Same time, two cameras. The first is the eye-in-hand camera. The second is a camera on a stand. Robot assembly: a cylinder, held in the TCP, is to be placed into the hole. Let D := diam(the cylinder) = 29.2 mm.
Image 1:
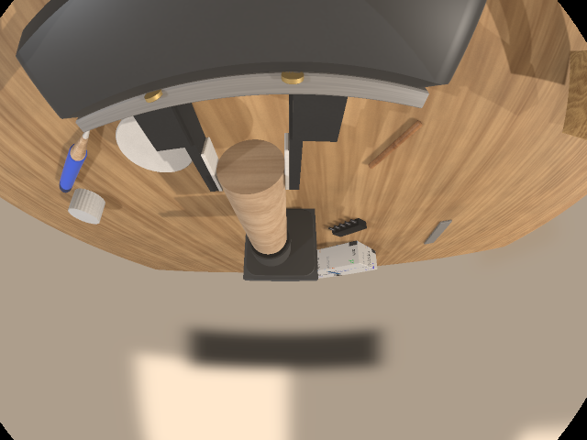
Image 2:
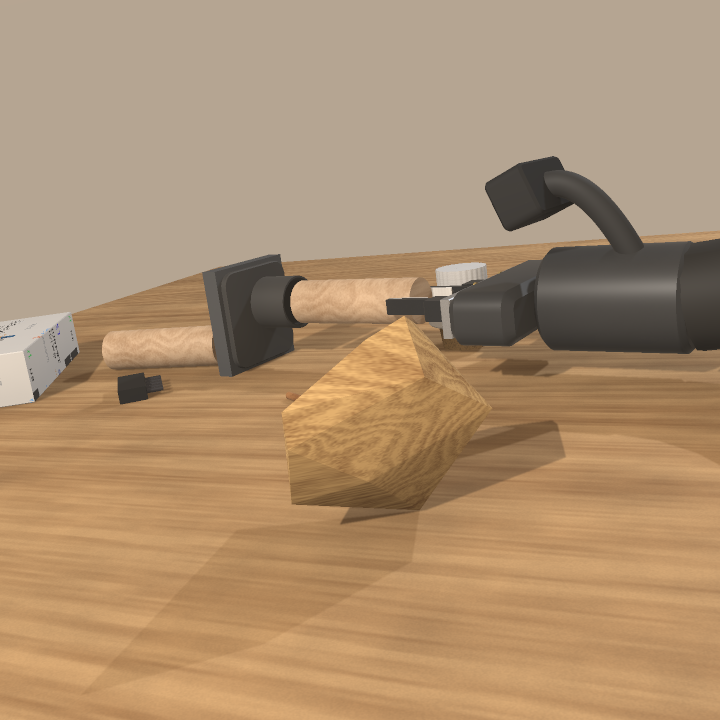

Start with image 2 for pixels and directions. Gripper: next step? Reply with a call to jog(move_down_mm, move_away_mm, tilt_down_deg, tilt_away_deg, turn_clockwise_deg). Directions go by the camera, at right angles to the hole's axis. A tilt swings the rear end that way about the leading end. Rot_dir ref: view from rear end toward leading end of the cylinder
jog(0.0, 0.0, 0, 0, 0)
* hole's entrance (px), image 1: (269, 238)
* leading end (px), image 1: (268, 236)
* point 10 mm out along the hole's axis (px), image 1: (267, 233)
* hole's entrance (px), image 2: (299, 301)
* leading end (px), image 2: (303, 301)
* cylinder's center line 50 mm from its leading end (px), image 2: (364, 301)
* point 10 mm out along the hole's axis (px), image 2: (310, 301)
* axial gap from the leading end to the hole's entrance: 3.8 mm
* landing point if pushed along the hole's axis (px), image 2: (299, 301)
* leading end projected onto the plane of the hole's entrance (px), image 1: (268, 238)
